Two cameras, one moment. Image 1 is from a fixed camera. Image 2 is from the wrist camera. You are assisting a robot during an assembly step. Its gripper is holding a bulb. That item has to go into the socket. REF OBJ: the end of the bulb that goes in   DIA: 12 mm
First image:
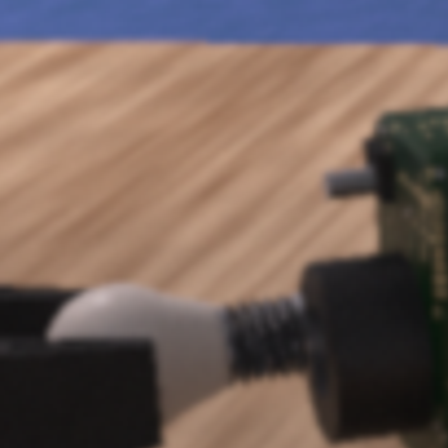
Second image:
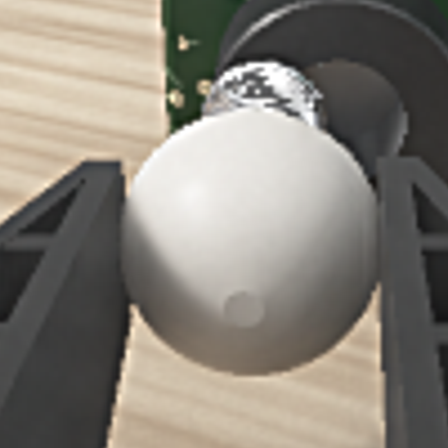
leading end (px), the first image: [304, 333]
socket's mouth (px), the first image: [317, 353]
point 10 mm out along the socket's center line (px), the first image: [245, 362]
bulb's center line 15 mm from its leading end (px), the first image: [197, 350]
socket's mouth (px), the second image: [338, 124]
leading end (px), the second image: [264, 117]
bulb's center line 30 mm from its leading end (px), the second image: [247, 271]
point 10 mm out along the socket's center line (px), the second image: [338, 165]
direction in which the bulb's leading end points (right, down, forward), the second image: [0.08, -0.39, 0.92]
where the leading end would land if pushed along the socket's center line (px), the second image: [264, 116]
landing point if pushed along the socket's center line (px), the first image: [306, 333]

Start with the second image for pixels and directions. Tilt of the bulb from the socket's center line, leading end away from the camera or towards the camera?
towards

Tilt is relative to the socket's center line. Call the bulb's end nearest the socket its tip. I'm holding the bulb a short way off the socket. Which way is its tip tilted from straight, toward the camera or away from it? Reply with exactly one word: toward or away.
toward
